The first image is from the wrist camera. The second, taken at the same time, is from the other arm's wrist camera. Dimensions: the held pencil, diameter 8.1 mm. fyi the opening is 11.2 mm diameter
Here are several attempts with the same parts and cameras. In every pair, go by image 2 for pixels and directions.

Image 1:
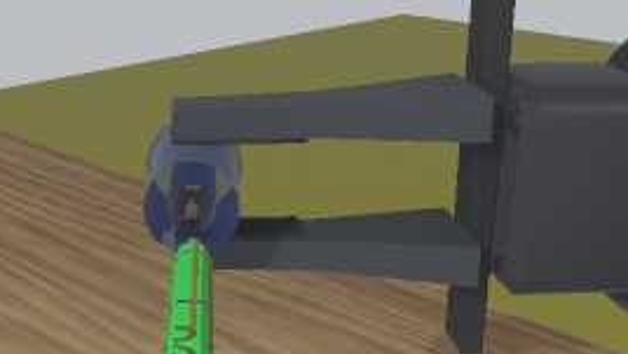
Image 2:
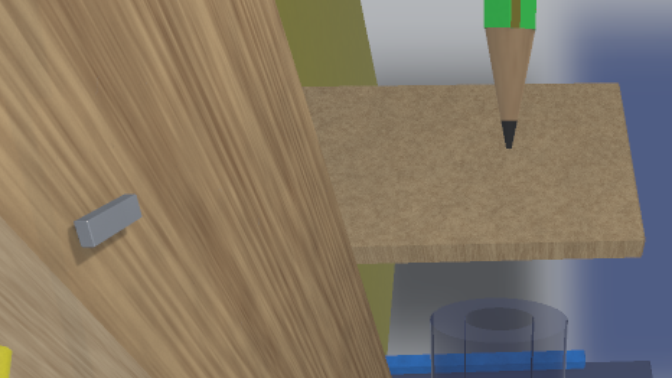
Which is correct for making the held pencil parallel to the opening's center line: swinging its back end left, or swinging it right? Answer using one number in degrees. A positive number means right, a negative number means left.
0

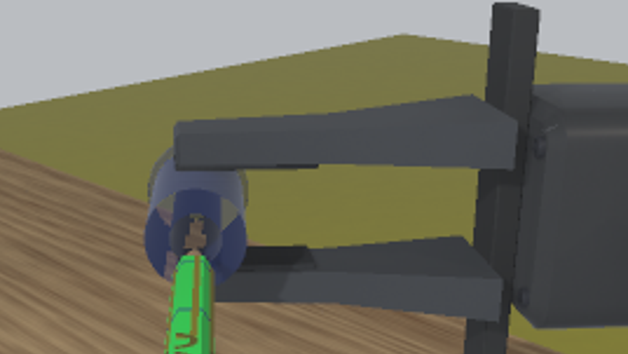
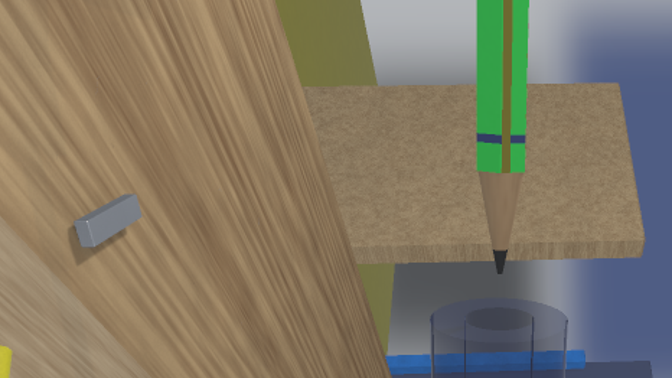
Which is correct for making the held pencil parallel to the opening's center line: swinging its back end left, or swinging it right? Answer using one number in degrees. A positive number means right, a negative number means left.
0

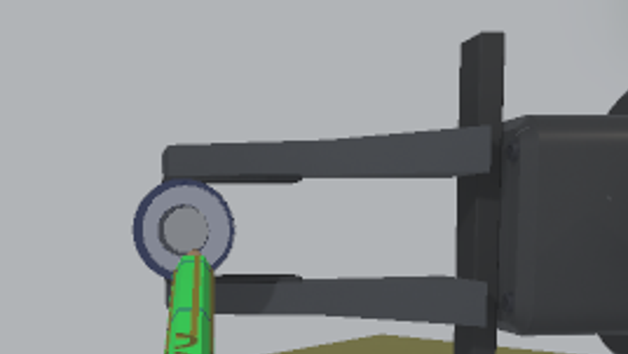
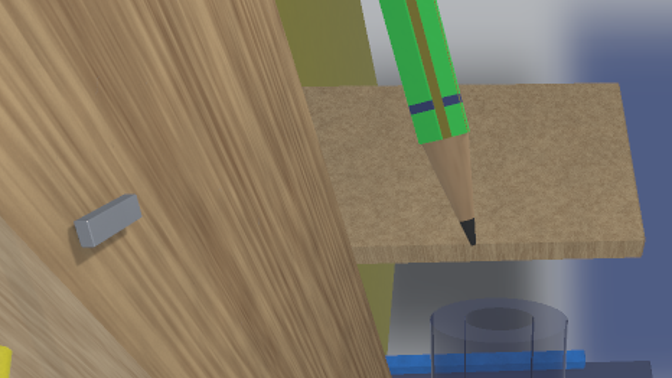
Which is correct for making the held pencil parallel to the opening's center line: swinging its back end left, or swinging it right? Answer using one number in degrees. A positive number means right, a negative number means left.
15
